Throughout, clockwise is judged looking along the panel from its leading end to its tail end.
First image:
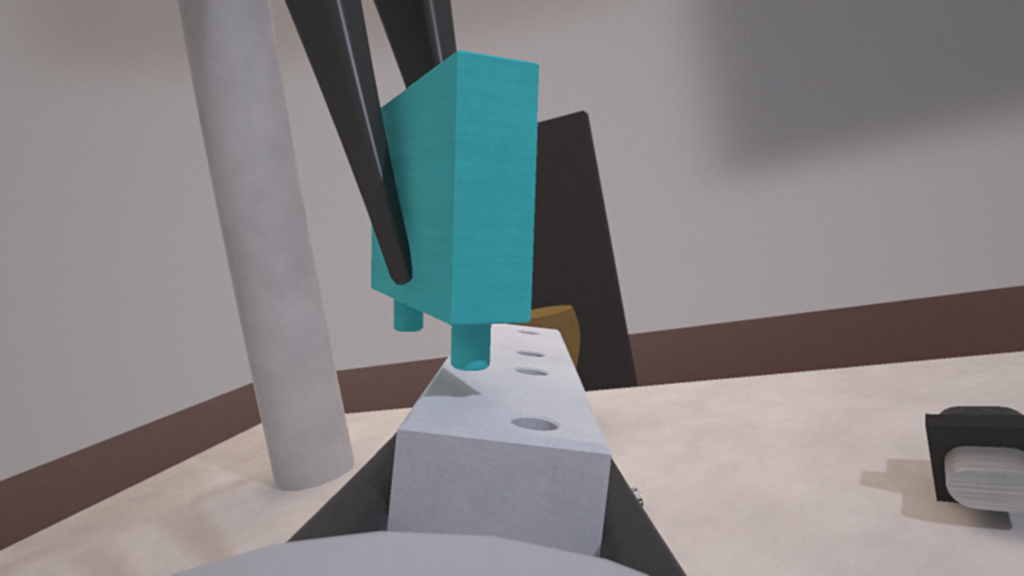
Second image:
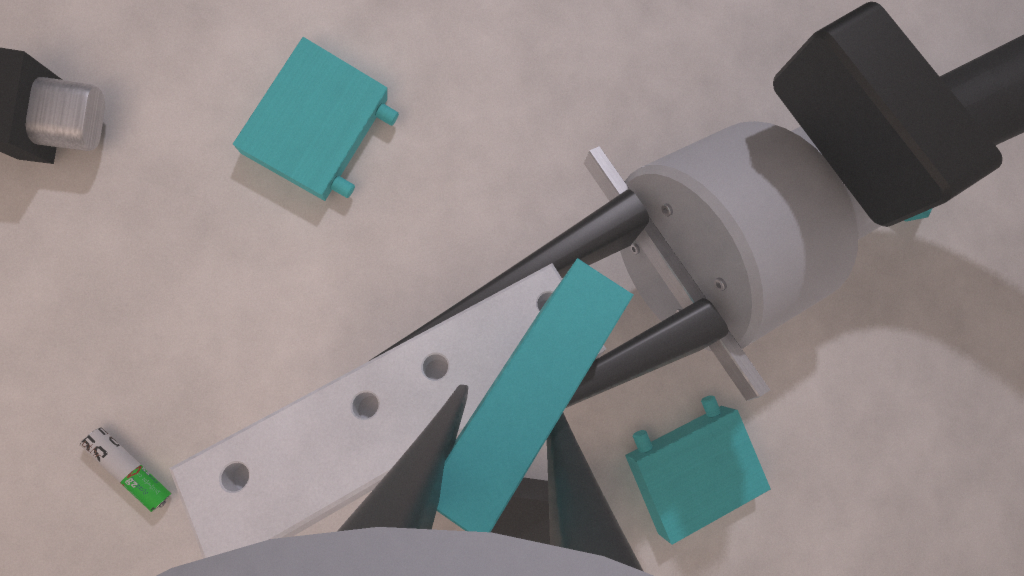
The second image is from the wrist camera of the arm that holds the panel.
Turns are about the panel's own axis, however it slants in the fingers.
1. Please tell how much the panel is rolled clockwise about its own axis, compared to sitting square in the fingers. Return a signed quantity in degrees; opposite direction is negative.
-26.3

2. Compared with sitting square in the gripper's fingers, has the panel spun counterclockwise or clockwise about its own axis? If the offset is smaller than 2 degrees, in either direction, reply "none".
Counterclockwise
